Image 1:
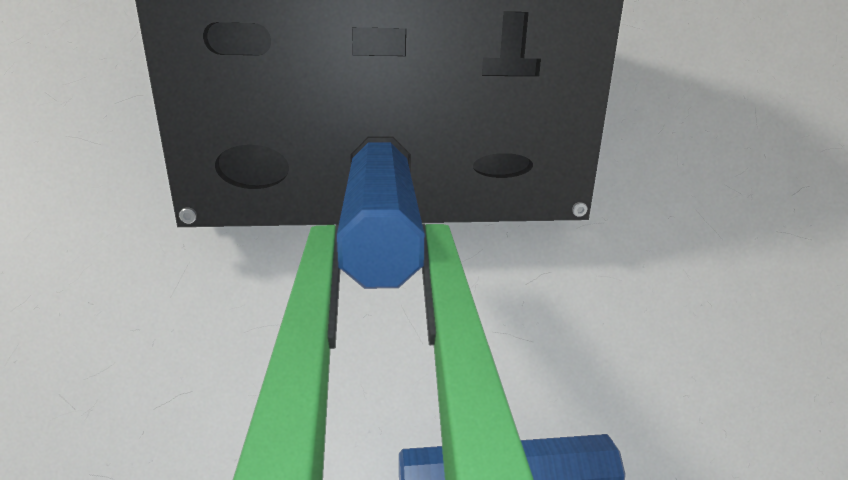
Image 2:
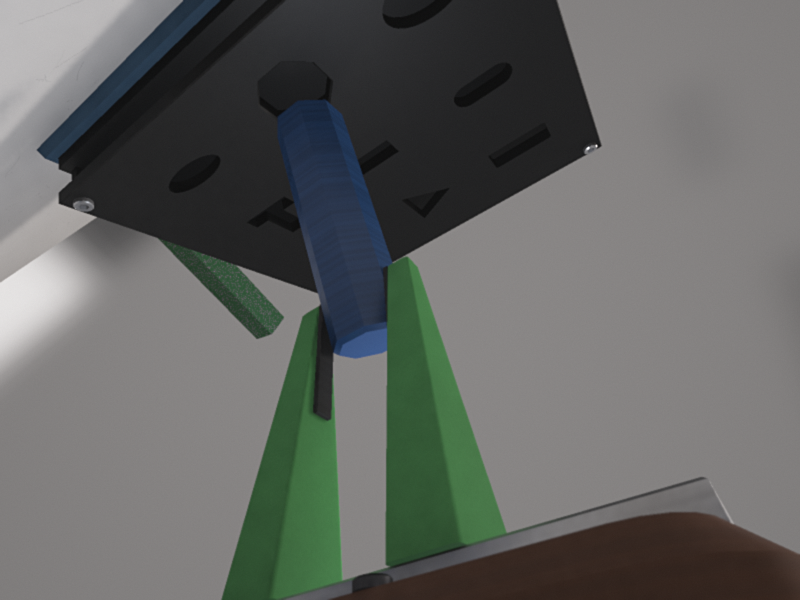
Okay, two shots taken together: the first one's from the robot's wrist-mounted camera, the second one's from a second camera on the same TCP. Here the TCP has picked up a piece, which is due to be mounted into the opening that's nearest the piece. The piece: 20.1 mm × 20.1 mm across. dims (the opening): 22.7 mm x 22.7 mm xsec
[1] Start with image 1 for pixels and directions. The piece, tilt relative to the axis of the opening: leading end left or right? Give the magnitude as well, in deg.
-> right, 1 deg

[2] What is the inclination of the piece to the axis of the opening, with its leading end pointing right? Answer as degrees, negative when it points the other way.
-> 1

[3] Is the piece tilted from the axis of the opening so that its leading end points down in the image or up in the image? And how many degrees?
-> 0 deg

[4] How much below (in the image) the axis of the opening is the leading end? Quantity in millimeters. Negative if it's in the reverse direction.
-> -2.2

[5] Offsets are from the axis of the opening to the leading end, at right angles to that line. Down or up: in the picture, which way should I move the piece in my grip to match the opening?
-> down
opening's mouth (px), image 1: (381, 166)
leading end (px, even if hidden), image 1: (380, 168)
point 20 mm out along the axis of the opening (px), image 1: (382, 180)
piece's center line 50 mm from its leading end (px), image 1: (380, 213)
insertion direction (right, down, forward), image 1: [-0.11, -0.39, 0.92]
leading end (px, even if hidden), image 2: (308, 123)
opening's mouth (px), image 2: (295, 93)
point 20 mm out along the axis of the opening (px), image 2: (308, 140)
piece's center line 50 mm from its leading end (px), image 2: (348, 254)
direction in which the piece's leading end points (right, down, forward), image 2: [-0.29, -0.87, 0.39]
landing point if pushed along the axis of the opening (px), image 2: (301, 96)
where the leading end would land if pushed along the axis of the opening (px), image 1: (379, 161)
